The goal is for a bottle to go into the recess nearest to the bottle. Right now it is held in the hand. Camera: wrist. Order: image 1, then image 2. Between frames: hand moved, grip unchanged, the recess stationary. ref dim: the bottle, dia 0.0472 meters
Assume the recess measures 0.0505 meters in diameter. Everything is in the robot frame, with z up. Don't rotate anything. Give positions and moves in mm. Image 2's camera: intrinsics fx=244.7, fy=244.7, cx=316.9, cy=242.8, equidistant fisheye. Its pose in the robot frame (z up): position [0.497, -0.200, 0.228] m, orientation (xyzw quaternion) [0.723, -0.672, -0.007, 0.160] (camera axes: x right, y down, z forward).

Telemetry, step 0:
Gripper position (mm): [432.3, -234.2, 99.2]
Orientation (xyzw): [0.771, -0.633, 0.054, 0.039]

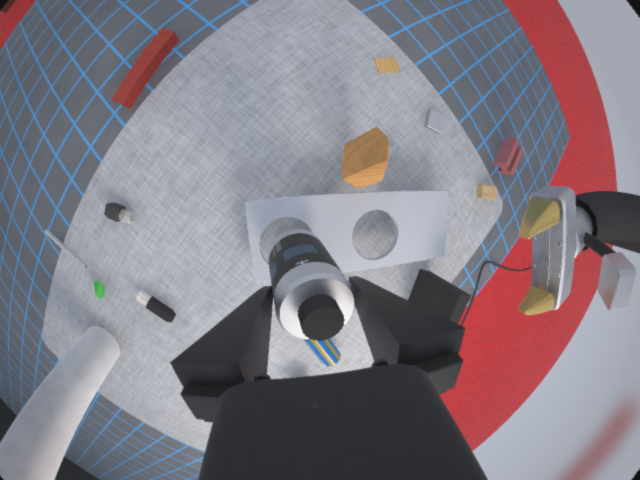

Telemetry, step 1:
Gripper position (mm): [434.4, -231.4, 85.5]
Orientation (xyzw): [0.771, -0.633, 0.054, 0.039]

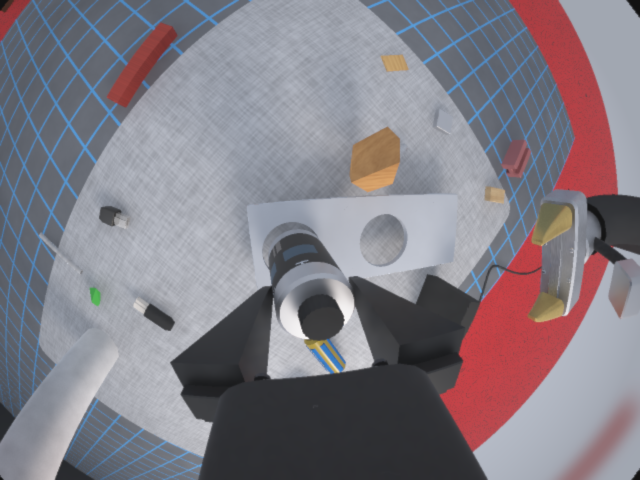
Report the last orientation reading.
[0.771, -0.633, 0.054, 0.039]
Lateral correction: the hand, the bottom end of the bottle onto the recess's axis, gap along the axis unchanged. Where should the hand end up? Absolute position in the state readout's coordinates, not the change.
[436.6, -228.1, 85.5]
